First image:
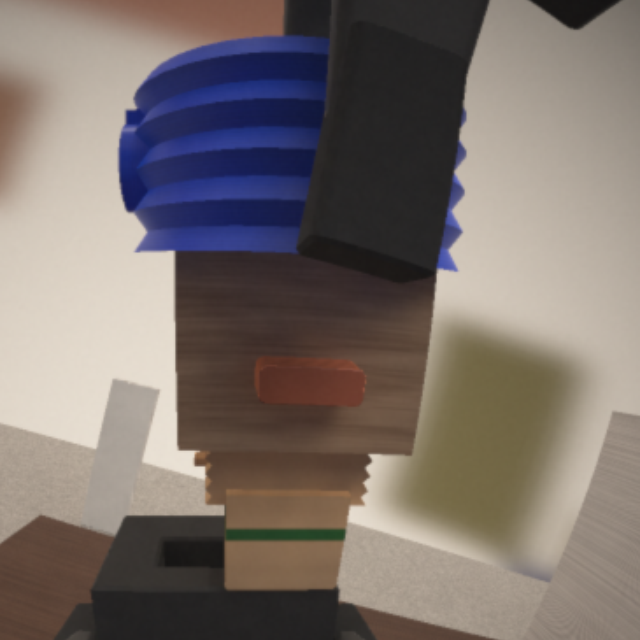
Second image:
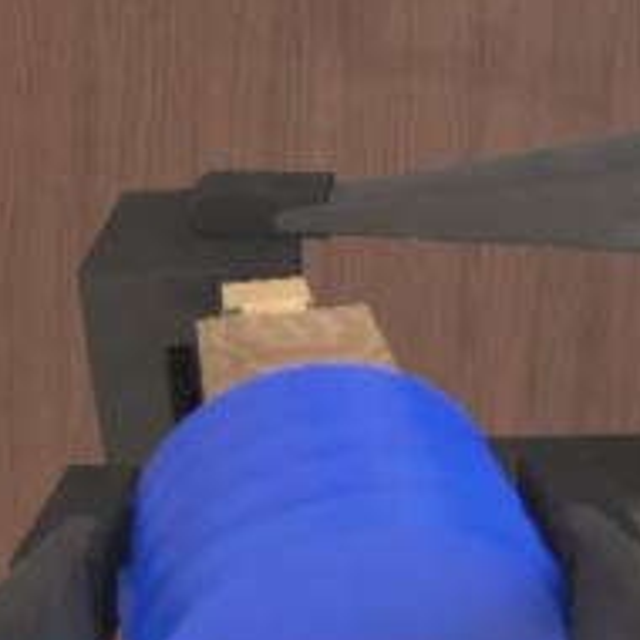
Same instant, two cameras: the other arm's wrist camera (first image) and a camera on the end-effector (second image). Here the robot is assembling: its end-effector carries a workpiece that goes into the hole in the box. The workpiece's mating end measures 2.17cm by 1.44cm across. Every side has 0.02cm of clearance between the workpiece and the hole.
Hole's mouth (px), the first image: (208,551)
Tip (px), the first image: (277,568)
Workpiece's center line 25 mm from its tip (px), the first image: (286,456)
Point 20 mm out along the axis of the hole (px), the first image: (208,465)
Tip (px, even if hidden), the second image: (265,334)
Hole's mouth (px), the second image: (209,398)
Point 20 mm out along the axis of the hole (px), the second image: (198,458)
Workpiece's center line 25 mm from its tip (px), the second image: (282,403)
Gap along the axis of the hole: 1.3 mm
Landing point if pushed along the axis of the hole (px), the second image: (265,330)
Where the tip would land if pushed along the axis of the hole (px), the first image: (276,574)

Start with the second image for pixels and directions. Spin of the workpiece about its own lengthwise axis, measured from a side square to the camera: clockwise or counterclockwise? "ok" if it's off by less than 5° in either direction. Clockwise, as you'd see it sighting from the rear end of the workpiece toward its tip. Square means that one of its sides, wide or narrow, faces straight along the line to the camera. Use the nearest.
Clockwise

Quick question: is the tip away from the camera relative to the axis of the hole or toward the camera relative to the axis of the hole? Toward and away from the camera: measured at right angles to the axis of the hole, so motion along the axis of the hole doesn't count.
Toward

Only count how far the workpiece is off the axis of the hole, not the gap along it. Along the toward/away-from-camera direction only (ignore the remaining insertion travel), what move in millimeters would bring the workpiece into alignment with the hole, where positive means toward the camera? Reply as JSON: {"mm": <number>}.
{"mm": -16.2}

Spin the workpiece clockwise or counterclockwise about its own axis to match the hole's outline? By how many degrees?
0°

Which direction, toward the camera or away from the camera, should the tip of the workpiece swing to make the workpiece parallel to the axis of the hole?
Toward

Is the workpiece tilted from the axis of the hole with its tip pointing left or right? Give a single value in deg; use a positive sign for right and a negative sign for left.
-9

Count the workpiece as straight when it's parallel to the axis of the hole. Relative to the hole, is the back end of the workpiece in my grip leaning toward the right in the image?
Yes

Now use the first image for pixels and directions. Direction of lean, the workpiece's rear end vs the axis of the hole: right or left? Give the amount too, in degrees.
1° right
